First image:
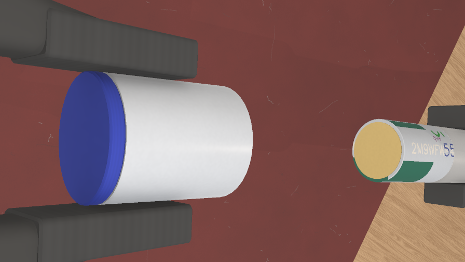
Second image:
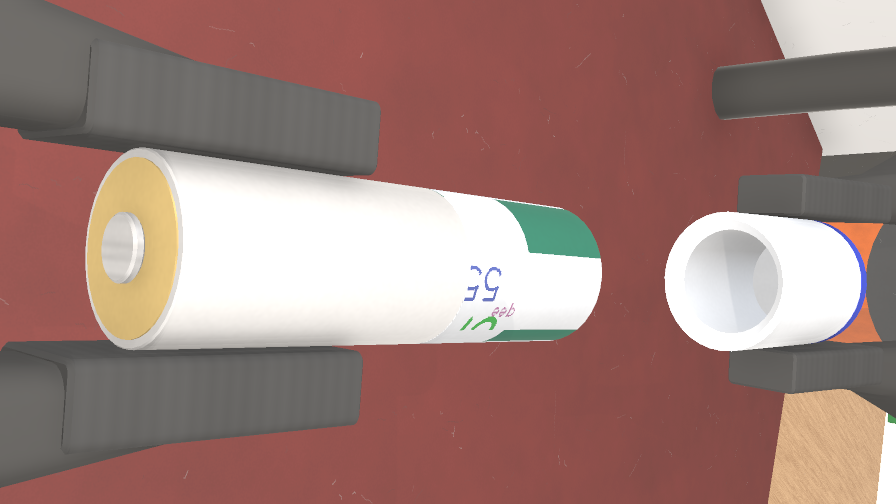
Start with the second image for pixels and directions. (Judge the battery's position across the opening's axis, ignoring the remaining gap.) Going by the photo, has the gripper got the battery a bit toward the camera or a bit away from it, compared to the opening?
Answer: A bit toward the camera, 5.4 mm.

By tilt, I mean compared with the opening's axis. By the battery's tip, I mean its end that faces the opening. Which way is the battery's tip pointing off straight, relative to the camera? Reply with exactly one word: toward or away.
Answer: away

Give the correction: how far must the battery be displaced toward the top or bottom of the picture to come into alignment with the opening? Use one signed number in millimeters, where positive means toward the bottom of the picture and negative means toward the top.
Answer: +1.2 mm

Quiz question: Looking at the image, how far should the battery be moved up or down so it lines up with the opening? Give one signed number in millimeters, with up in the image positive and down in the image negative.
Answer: -1.2 mm

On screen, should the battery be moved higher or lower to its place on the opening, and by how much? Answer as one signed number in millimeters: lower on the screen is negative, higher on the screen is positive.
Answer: -1.2 mm

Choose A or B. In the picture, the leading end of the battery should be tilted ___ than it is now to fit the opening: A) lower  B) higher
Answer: B

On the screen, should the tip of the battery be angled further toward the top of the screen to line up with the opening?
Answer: Yes

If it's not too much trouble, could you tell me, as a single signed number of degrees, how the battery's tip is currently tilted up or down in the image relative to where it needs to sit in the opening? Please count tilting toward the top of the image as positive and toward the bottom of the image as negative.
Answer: -2°
